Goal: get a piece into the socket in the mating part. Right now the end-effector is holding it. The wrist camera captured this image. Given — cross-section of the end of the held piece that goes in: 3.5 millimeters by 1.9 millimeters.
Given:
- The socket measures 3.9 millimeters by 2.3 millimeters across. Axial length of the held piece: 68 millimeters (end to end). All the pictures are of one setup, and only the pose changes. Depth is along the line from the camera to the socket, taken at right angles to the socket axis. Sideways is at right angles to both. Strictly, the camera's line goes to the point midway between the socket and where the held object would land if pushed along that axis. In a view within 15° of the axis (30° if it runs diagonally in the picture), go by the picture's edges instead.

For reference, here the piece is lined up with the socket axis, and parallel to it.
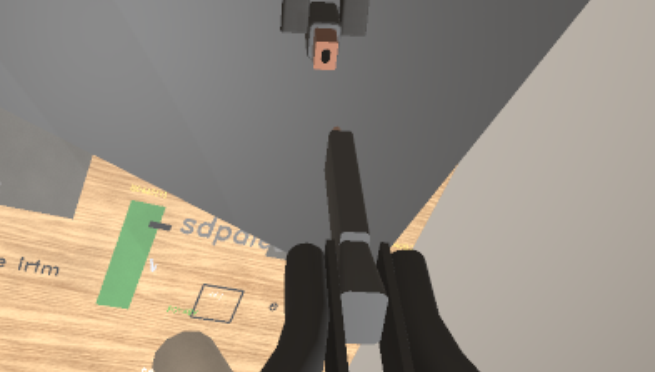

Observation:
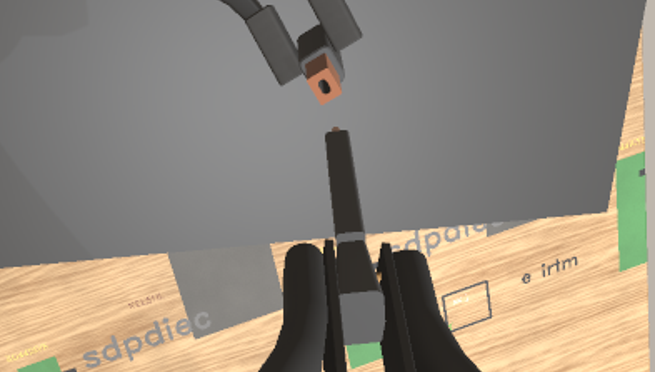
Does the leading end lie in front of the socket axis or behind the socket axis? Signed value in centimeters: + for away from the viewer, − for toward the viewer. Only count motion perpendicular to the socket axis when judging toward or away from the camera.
0.3
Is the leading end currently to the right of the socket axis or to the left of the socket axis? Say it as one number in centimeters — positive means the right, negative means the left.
0.1
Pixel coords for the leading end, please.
(335, 133)
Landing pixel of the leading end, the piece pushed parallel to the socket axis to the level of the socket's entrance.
(330, 95)
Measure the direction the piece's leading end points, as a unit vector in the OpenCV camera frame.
[0.04, -0.62, 0.78]
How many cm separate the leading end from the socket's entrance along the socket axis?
2.2 cm

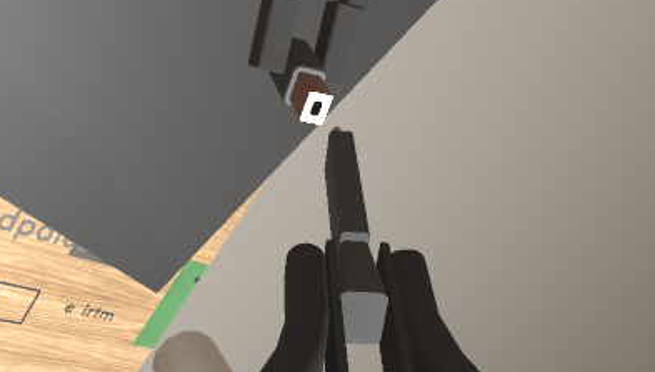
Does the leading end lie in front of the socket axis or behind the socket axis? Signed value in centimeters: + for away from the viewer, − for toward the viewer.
0.1
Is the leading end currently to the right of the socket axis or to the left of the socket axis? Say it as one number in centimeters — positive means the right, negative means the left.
0.1
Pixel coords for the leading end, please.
(336, 133)
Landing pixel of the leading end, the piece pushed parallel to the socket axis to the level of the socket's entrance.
(322, 109)
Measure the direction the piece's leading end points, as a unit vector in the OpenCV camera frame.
[0.04, -0.62, 0.78]
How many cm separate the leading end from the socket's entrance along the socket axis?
1.1 cm

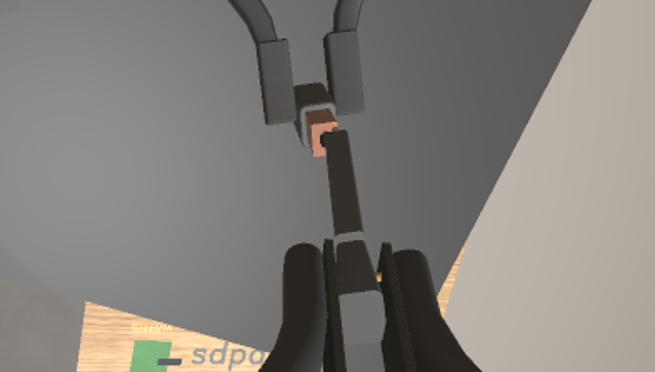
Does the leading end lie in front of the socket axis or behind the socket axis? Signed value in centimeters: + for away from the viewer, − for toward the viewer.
-0.1
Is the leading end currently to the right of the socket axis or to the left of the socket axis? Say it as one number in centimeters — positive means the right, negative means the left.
0.3
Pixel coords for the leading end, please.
(335, 133)
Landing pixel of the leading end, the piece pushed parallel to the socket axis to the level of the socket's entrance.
(335, 131)
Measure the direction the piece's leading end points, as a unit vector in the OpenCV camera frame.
[0.04, -0.62, 0.78]
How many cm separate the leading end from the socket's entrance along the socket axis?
0.1 cm

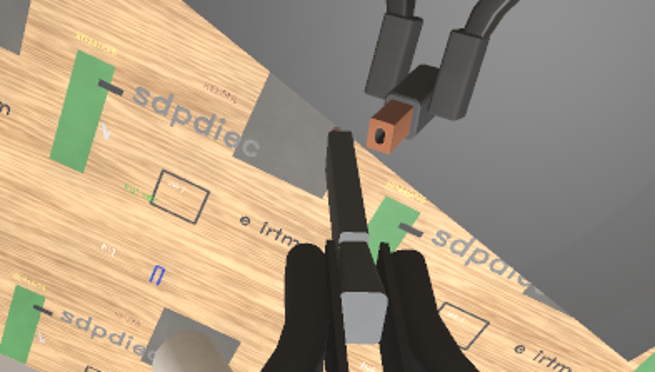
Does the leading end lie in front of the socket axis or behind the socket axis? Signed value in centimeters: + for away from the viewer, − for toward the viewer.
0.3
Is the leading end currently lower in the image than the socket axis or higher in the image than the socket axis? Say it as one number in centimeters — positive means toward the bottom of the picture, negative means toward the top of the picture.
-0.7
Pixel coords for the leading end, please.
(336, 133)
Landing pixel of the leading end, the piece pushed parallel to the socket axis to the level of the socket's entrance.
(350, 119)
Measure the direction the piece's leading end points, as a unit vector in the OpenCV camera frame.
[0.04, -0.62, 0.78]
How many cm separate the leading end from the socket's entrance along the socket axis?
0.7 cm

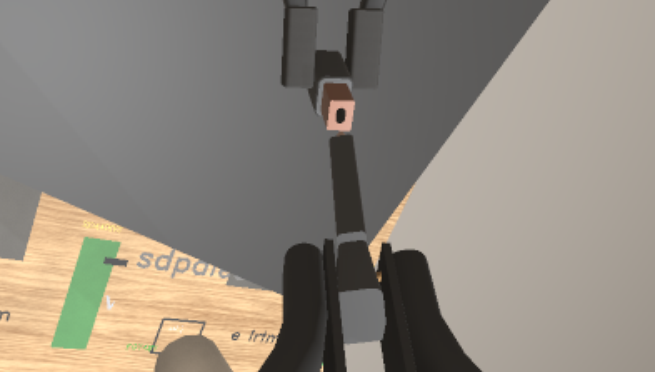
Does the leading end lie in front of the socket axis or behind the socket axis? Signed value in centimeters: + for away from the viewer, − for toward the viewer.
-0.2
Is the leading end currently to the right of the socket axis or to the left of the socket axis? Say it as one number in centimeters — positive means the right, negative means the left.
-0.2
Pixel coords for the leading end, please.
(341, 138)
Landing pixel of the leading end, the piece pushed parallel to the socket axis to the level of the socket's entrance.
(331, 112)
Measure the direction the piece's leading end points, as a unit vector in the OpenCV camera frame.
[0.06, -0.60, 0.80]
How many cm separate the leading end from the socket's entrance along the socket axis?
1.4 cm

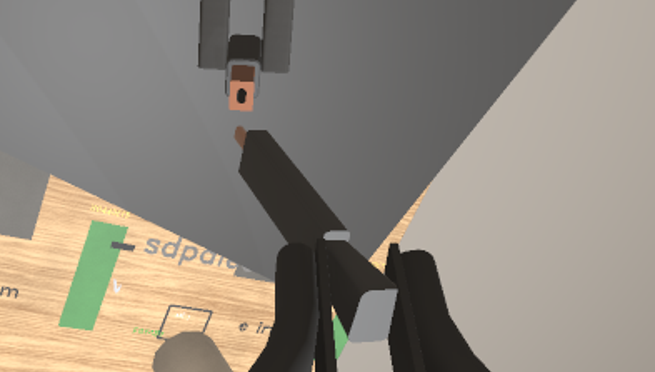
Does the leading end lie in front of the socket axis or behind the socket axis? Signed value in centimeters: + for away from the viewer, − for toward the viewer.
-0.3
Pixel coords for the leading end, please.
(238, 132)
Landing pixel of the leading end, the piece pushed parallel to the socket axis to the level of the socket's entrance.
(242, 83)
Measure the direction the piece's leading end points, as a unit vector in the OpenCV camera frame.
[-0.32, -0.61, 0.73]
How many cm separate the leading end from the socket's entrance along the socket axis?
2.7 cm
